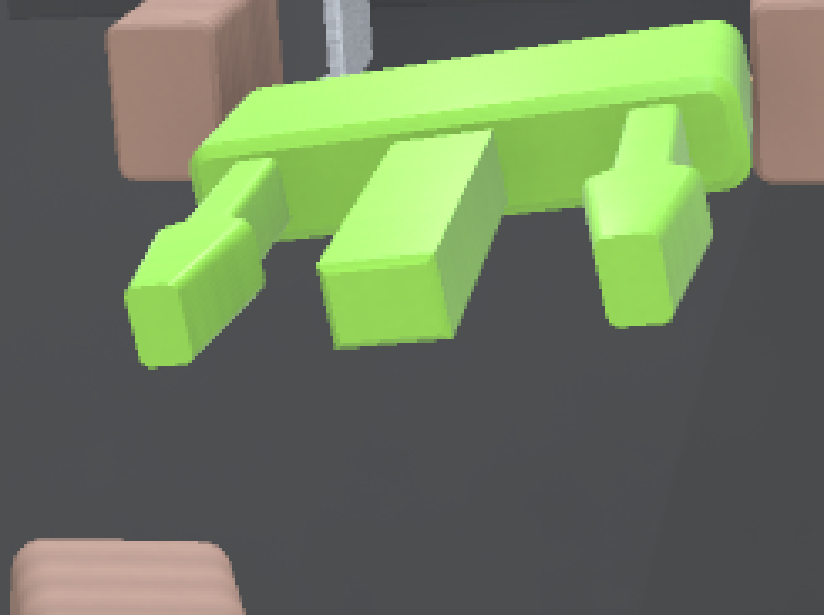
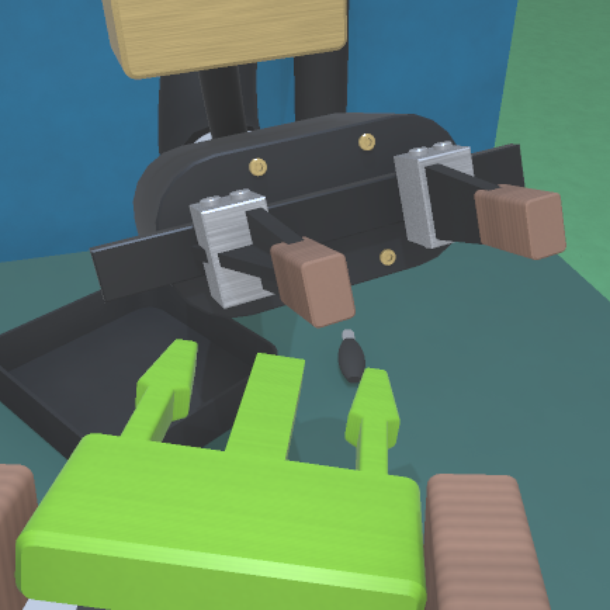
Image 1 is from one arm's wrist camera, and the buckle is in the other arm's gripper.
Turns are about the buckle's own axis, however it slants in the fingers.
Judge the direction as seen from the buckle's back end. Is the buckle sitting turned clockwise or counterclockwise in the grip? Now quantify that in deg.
clockwise, 7.8 deg

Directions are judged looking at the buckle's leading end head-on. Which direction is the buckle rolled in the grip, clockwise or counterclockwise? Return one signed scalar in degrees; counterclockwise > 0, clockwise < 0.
+7.8

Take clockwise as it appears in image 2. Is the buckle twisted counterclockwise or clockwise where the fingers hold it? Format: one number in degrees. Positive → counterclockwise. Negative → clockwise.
-7.8

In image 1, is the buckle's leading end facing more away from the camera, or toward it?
toward

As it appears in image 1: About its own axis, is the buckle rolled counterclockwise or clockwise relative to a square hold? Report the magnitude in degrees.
counterclockwise, 7.8 deg

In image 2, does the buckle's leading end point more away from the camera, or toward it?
away
